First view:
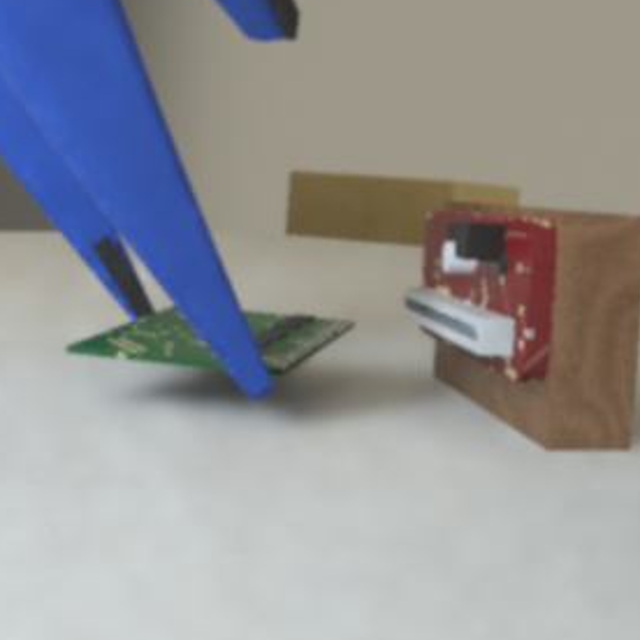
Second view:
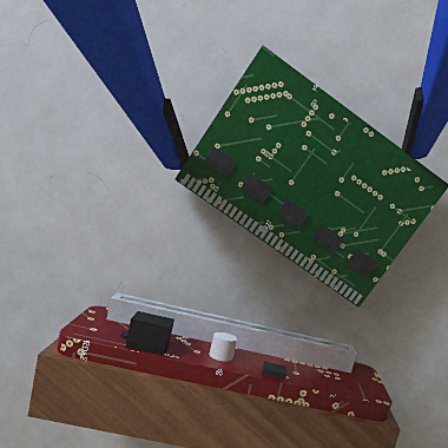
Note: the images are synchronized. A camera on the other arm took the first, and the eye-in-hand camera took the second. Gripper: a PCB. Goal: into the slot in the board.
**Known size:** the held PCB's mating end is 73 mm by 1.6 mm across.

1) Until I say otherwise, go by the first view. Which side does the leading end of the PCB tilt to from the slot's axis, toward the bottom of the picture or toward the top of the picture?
Down

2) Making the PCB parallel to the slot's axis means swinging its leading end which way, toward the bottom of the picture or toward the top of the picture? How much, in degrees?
Up, 2.7 deg

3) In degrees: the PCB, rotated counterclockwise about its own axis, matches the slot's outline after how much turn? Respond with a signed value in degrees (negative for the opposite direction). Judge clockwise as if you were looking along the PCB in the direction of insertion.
+2.9

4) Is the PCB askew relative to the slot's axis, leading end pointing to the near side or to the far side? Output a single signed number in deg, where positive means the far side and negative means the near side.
-20.8

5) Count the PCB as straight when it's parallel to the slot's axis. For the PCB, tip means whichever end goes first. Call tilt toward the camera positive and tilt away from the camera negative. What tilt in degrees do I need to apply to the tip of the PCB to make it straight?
-20.8°

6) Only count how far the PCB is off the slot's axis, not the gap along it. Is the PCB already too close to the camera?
No

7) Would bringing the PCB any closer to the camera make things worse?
No

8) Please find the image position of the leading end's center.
(323, 345)

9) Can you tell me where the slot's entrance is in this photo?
(436, 316)

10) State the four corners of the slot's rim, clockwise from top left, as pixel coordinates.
(405, 296), (477, 328), (476, 342), (404, 307)

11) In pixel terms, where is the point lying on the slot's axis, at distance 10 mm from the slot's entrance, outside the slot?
(395, 314)

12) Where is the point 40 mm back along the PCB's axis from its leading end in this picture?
(163, 329)

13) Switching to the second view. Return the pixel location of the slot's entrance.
(237, 323)

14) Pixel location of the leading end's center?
(269, 245)

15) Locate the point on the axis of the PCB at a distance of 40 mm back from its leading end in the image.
(340, 142)

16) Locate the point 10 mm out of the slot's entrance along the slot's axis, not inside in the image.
(244, 293)

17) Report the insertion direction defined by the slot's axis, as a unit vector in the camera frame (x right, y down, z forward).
[-0.25, 0.95, 0.19]

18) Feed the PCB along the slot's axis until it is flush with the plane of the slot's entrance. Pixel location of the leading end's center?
(251, 318)

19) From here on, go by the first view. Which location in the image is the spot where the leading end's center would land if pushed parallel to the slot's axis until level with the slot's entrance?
(430, 349)

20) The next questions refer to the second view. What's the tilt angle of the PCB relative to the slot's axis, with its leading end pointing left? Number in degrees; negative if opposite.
+21.0

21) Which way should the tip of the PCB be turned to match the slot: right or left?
Right

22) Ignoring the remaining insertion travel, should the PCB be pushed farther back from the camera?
No.

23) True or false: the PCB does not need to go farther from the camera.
True
